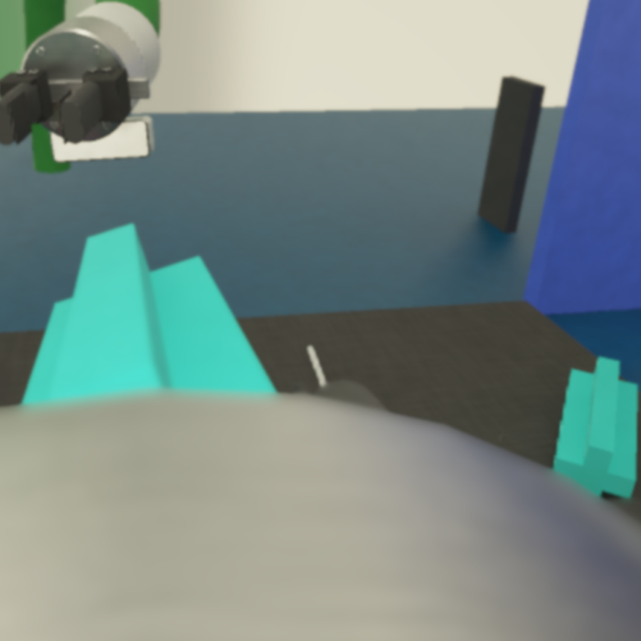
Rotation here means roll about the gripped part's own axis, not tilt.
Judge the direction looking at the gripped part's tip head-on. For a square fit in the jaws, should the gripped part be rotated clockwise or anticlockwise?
anticlockwise
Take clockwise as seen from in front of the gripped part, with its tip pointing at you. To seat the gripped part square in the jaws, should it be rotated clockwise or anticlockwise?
anticlockwise
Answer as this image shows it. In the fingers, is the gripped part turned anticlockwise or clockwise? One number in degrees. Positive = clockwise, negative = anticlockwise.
-17
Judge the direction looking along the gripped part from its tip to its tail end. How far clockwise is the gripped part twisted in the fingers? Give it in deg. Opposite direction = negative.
17
